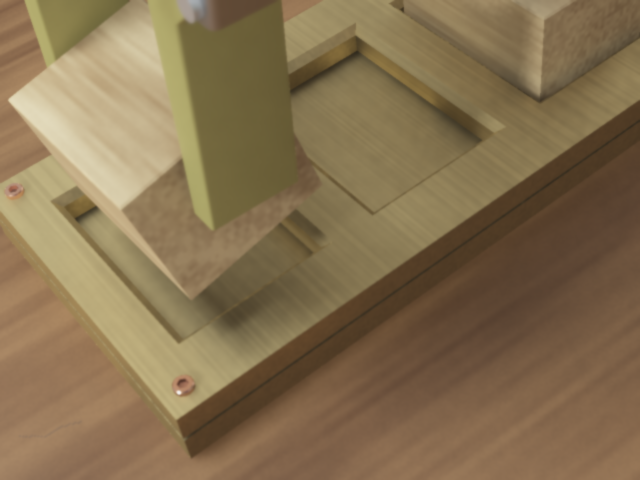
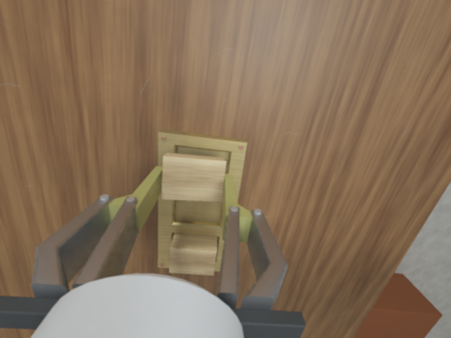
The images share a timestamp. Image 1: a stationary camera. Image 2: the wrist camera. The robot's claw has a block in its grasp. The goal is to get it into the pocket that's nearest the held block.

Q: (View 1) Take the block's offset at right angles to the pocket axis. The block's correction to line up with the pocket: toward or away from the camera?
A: Away
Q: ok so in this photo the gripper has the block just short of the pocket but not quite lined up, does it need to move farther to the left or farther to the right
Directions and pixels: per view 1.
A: farther to the left
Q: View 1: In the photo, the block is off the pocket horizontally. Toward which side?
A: The right side
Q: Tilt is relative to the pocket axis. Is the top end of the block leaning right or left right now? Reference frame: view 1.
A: Left
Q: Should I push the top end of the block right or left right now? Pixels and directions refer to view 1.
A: Right
